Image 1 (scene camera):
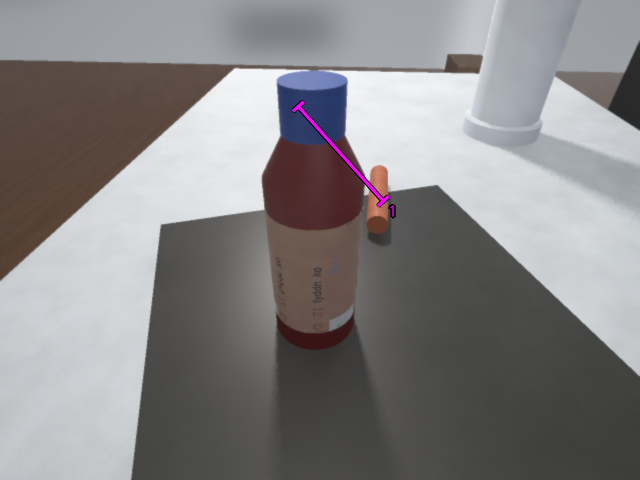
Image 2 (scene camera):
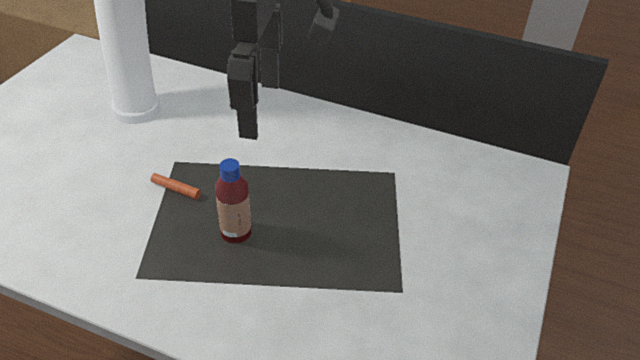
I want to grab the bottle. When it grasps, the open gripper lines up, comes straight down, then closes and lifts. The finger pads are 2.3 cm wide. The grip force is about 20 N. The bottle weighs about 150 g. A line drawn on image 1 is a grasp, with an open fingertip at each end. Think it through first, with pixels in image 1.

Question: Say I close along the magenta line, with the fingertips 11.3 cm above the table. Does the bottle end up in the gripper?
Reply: Open fingertips: (298, 106) and (383, 201)
Way in: clear.
The fingers overlap it by 2.7 cm from their tips.
Width at the pads: 3.1 cm
Once gripped, the pads press on it about 25° from head-on.
Weight: about 150 g
Center of mass: (314, 240), 0.6 cm horizontally from the middle of where it's gripped
The pads can hold that.
Answer: Yes.
